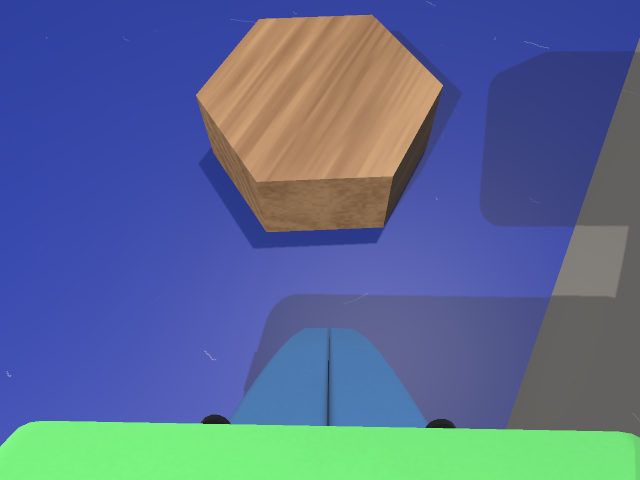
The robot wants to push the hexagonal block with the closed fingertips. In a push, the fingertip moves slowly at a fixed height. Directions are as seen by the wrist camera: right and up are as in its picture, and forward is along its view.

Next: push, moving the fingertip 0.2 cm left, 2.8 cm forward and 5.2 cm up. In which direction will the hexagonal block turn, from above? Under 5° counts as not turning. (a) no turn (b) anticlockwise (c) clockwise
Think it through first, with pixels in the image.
The push goes from (328, 336) to (322, 158).
In the image, it goes mostly up.
The center of mass is at (320, 121).
The push's line passes through the center of mass.
Pushing up, through the center of mass, slides it with almost no turn.
Answer: a
